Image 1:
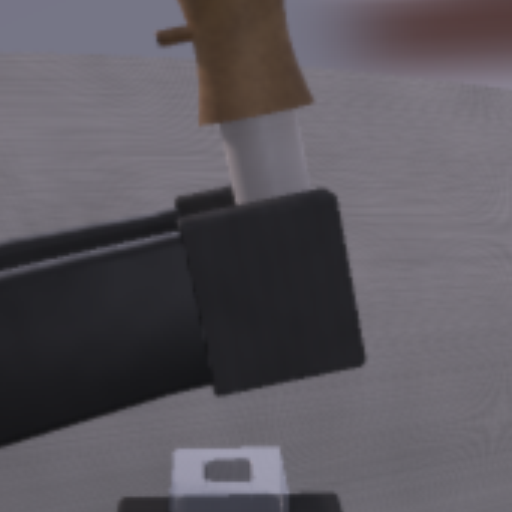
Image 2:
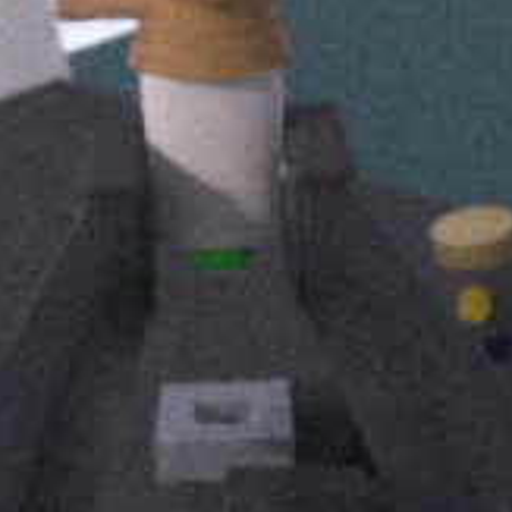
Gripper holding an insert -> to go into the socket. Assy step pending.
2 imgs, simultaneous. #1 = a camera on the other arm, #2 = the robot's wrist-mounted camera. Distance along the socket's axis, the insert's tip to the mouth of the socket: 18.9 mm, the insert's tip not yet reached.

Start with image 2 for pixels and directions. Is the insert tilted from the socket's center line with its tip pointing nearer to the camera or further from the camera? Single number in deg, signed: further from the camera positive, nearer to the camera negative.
11

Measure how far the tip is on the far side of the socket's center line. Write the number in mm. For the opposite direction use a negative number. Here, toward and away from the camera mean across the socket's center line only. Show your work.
Image 2: tip at [221, 261], socket at [224, 410]
Image 1: tip at [302, 342], socket at [228, 470]
Let g be the gap along the axis, d the offset away from image 2's camera, and s the offset to the right in image 2
s ≈ 0.8 mm
In image 2 it looks 21.6 mm out along the axis: 0.86 g + 0.52 d = 21.6
In image 1 it looks 10.6 mm across the axis (right is positive): 1.0 d + 0.04 s = 10.6
Solving: g = 18.7 mm, d = 10.6 mm
So: 10.6
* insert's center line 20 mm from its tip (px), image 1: [274, 201]
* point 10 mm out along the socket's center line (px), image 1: [226, 403]
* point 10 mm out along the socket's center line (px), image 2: [220, 349]
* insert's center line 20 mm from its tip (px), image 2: [214, 138]
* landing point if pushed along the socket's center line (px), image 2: [227, 374]
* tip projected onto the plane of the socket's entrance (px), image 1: [301, 469]

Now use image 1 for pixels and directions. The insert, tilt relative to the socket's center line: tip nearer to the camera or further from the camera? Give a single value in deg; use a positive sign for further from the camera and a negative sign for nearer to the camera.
1

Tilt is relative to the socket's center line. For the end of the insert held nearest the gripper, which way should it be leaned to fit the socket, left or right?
right

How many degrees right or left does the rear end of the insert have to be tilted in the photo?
10° right.
